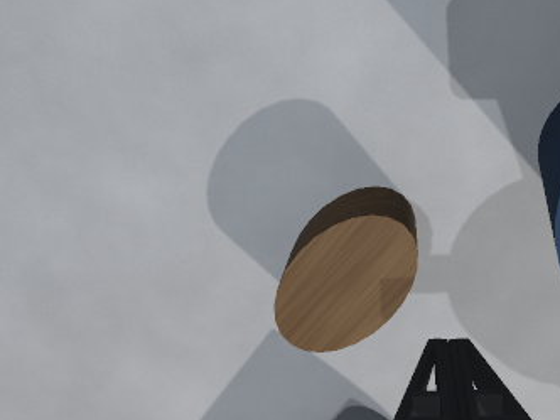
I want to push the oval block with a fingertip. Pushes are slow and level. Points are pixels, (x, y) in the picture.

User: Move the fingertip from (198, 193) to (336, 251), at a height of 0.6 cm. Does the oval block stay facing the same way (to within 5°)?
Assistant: Yes.
